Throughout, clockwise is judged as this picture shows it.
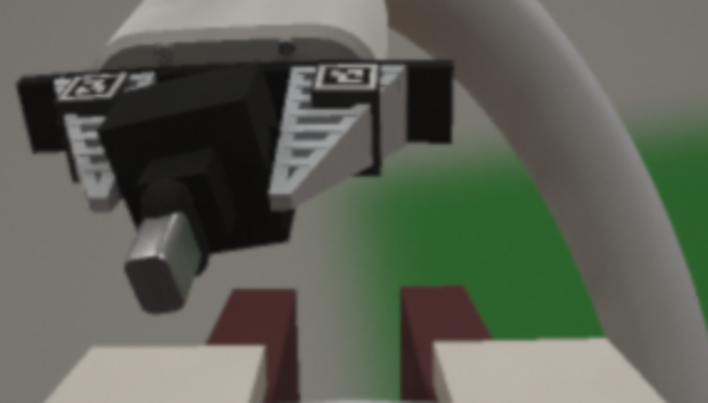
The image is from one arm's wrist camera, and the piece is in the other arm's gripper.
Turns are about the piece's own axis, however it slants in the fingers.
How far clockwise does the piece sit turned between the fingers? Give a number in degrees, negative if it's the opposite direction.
-10
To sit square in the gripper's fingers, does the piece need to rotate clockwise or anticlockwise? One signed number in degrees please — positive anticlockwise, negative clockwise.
-10
